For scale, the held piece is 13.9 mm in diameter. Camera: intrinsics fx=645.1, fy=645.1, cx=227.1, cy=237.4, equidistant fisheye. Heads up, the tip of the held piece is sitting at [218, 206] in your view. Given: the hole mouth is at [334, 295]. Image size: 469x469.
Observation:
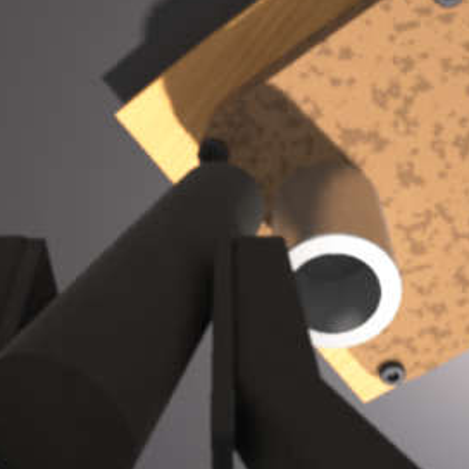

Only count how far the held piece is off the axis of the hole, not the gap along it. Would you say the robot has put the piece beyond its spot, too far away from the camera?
No

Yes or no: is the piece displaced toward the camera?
Yes
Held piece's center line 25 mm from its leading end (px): [165, 276]
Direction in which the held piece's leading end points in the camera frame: [0.23, -0.36, 0.90]
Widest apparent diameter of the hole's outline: 97 px
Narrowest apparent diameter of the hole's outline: 82 px

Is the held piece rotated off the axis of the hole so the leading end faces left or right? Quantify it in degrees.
7° right

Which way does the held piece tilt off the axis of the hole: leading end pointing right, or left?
Right
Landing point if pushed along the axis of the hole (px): [221, 195]
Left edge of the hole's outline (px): [285, 291]

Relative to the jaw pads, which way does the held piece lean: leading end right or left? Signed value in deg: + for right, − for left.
13
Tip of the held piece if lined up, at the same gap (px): [335, 309]
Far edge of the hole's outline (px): [329, 334]

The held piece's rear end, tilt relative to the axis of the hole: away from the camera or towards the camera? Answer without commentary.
Towards
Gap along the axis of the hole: 4 mm
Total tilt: 9°
